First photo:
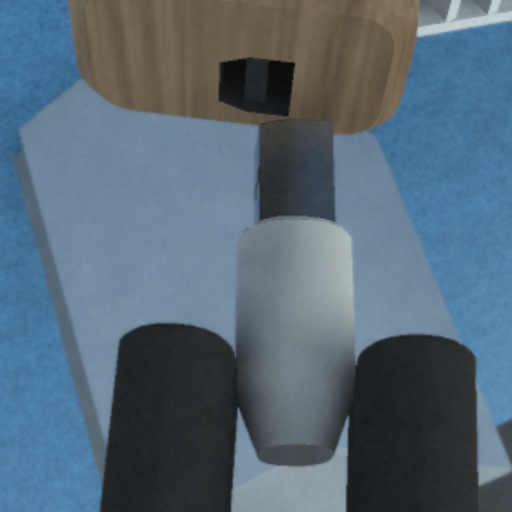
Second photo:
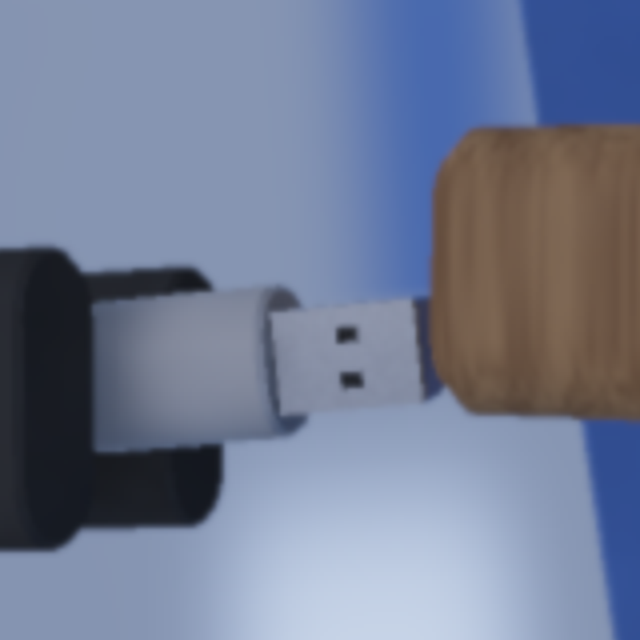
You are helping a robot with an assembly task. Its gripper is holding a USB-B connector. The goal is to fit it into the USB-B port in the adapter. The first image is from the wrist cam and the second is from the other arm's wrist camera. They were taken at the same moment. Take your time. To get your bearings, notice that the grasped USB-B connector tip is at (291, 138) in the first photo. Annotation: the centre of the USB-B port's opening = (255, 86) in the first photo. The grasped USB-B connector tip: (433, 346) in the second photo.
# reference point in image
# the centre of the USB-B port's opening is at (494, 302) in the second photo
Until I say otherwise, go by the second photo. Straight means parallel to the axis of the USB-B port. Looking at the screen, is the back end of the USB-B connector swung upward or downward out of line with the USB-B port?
downward
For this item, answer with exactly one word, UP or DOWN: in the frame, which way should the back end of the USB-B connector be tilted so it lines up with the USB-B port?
UP
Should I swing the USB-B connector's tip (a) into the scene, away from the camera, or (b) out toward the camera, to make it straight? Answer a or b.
b
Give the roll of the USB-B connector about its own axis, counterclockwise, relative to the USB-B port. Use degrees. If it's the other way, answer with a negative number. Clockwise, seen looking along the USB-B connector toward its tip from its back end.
-2.7
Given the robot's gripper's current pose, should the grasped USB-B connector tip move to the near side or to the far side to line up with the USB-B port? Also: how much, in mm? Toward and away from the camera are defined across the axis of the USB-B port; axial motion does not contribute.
4.2 mm to the far side
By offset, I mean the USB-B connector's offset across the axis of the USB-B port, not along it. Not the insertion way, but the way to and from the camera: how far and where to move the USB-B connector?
4.2 mm farther from the camera
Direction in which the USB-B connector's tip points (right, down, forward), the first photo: [0.00, -0.94, 0.33]
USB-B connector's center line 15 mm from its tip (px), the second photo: (253, 363)
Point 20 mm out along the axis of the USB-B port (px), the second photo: (270, 299)
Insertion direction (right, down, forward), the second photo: [0.94, 0.00, -0.33]
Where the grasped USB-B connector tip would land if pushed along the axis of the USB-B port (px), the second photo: (474, 347)
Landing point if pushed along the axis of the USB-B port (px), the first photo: (294, 113)
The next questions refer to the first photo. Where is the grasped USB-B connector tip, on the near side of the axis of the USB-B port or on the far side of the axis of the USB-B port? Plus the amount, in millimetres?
3.4 mm to the far side
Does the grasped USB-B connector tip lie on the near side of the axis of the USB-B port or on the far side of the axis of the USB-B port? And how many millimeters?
3.4 mm to the far side
